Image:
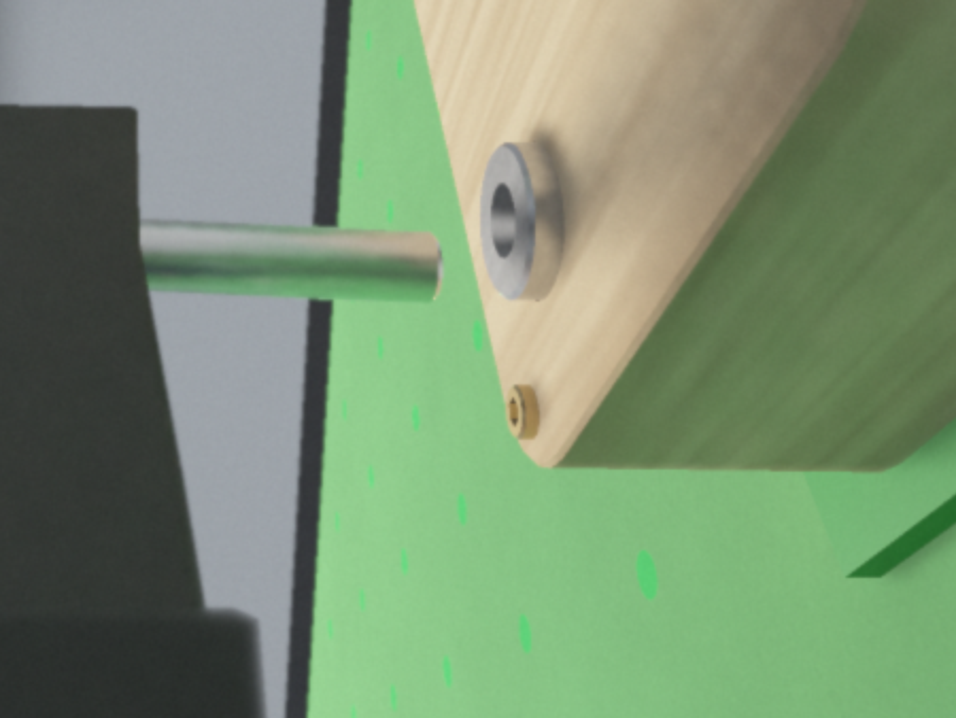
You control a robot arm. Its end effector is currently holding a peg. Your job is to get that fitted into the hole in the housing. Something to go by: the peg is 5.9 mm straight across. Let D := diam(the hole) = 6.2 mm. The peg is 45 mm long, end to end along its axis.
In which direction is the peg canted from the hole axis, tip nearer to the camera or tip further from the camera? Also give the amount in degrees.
further, 1°

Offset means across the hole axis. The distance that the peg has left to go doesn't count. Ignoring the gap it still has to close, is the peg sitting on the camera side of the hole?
No

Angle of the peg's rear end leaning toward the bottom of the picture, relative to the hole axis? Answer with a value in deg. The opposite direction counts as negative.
-2

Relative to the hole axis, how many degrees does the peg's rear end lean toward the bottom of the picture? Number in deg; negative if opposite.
-2
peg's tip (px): (433, 268)
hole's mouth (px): (502, 220)
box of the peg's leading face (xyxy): [425, 237, 442, 298]
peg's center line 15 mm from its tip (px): (252, 259)
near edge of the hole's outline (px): (515, 219)
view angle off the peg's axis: 73°
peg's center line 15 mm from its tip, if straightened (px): (252, 265)
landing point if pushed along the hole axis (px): (500, 269)
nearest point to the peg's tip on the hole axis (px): (435, 219)
